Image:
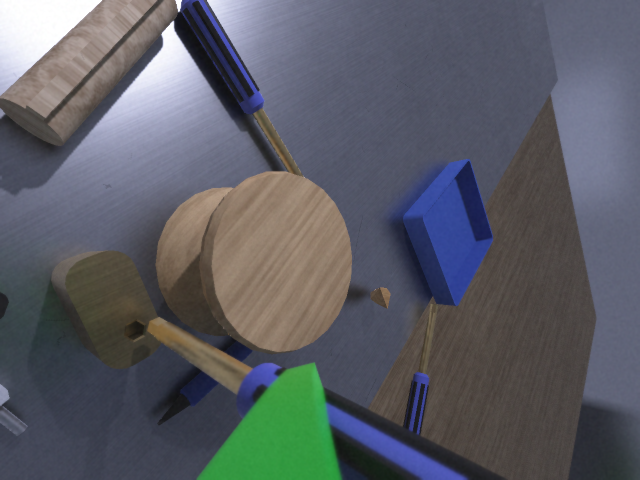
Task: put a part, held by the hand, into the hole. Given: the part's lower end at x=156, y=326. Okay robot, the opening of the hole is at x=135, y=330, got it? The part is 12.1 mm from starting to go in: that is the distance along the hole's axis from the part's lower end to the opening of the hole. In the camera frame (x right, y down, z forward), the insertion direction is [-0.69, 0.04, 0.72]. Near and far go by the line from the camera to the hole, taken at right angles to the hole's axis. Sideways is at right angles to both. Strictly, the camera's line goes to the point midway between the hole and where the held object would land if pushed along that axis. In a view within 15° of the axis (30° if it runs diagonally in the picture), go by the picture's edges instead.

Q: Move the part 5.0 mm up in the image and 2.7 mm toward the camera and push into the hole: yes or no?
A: No. That move goes the wrong way. Tilt the part's tail end 4 deg up in the image and 4 deg toward the camera, pivoting on its leading end. Twist it 4 deg counterclockwise, as seen from its tail end. Move the part 5.0 mm down in the image and 2.7 mm toward the camera. Then push it straight in.
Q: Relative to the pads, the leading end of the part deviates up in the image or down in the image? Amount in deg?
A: 5 deg up
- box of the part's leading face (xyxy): [148, 318, 164, 333]
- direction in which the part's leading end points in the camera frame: [-0.70, -0.06, 0.71]
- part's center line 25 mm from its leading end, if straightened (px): x=179, y=334
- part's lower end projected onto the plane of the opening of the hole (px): x=146, y=322
